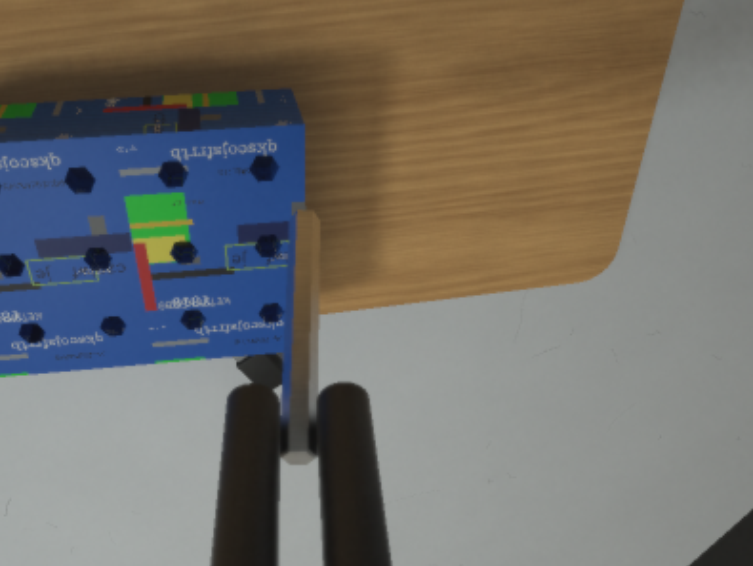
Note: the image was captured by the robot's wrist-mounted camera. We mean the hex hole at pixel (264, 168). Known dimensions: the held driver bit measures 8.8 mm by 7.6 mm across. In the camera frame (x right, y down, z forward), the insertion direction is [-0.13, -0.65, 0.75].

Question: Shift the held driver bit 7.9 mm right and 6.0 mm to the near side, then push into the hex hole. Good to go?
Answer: No. That move goes the wrong way. Tilt the held driver bit's back end 12 deg right and 15 deg to the near side, pivoting on its leading end. Shift the held driver bit 7.9 mm left and 6.0 mm to the near side. Then guide it straight in.
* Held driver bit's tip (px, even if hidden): [304, 219]
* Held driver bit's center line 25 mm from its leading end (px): [302, 285]
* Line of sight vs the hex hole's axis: 23 deg
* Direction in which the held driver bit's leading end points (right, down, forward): [0.02, -0.85, 0.53]
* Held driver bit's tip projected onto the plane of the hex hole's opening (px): [293, 179]
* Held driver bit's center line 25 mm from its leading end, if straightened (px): [317, 262]
